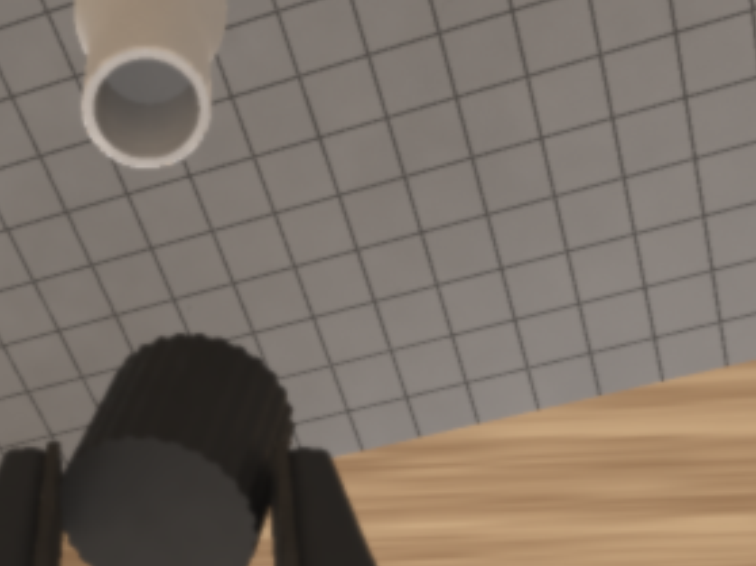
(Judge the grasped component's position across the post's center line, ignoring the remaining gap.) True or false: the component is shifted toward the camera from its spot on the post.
False
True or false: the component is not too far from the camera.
False
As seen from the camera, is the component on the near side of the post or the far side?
far
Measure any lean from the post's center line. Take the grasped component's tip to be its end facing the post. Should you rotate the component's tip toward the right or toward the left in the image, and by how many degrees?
Toward the left, 14°
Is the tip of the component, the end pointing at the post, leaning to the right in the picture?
Yes
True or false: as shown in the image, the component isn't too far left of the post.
True
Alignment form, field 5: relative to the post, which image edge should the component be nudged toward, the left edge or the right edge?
Left edge
